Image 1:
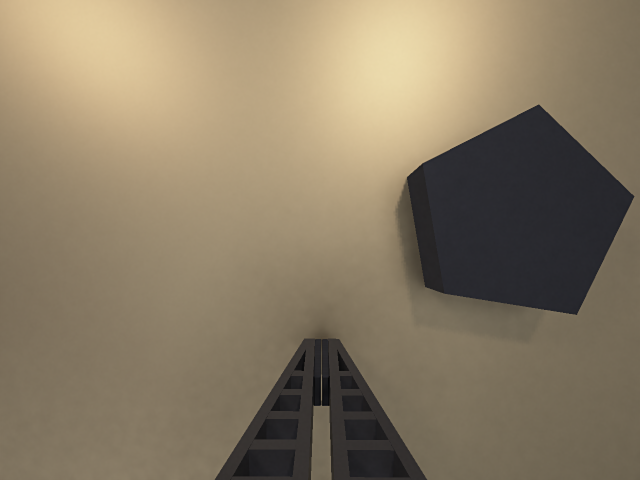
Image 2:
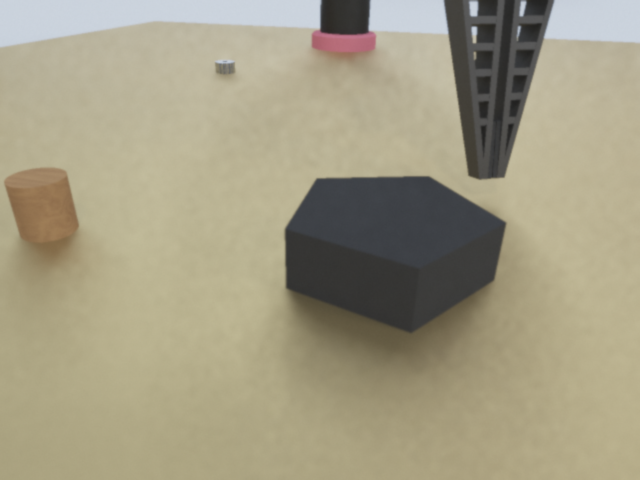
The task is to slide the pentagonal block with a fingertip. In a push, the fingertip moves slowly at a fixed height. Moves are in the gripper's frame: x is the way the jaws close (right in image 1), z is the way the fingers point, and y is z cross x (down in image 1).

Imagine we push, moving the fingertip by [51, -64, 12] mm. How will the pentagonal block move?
It slides, and turns clockwise by about 20° (seen from above).

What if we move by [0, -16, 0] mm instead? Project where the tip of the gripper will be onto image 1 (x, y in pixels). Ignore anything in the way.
[321, 312]

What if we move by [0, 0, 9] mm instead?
[321, 341]

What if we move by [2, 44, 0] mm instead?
[325, 452]

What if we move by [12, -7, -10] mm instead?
[353, 347]

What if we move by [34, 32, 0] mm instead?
[404, 425]
